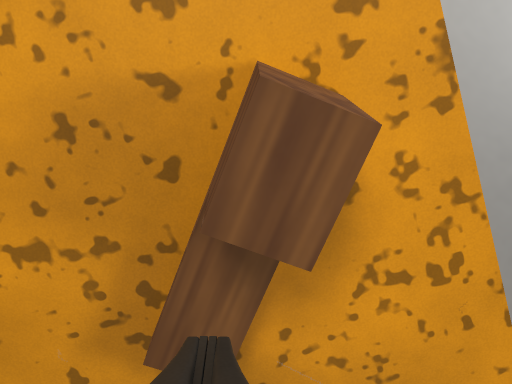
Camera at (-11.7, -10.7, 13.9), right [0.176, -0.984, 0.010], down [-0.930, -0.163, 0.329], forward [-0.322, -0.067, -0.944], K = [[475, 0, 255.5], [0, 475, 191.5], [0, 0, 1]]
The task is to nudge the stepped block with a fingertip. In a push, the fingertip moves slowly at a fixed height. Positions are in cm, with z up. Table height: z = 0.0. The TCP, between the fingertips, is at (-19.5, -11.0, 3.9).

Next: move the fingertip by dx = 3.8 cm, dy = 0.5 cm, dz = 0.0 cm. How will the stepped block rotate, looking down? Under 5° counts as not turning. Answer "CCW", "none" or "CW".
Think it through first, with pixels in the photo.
The push goes from (208, 352) to (209, 210).
In the photo, it goes mostly up.
The center of mass is at (255, 207). Projected to the push's height, it's at (256, 242).
The push's line passes left of the center of mass.
Pushing up, left of the center of mass, turns it clockwise.
Answer: CW

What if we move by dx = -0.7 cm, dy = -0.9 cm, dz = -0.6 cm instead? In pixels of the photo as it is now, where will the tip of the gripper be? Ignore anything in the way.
(242, 361)

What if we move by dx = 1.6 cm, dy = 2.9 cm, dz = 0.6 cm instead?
(88, 293)

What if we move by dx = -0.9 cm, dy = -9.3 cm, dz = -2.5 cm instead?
(499, 367)
